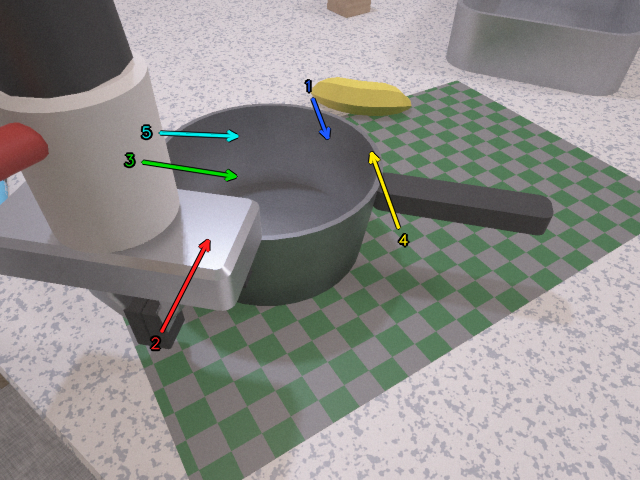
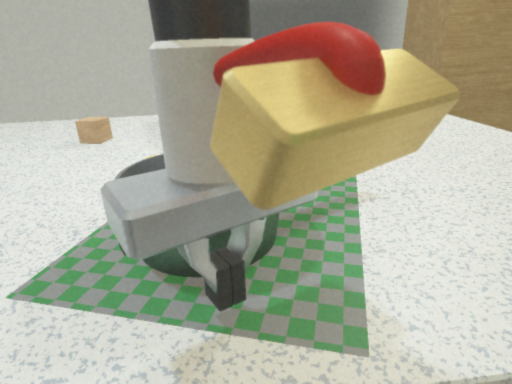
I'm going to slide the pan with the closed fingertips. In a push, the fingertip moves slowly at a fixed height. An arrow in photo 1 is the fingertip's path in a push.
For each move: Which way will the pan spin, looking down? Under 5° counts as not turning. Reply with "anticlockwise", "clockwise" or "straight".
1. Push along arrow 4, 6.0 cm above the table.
anticlockwise
